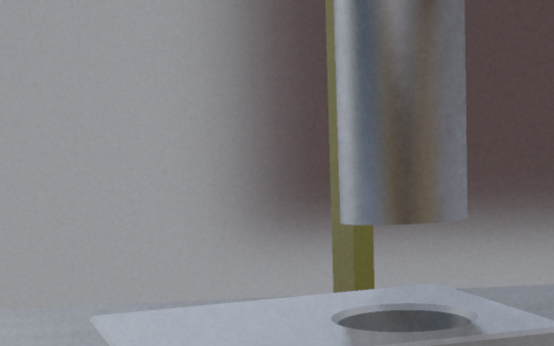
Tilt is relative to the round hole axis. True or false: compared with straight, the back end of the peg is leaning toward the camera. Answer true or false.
false
